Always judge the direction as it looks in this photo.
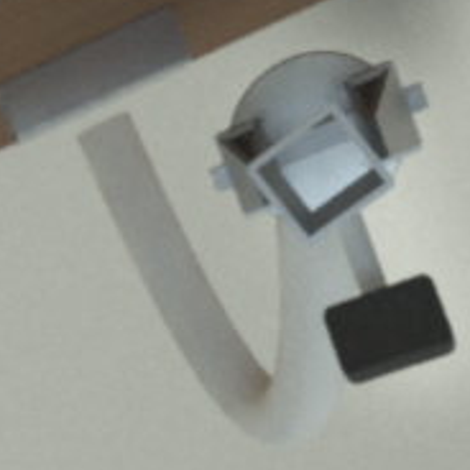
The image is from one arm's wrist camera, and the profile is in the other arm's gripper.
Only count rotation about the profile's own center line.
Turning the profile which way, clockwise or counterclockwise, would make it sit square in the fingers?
clockwise
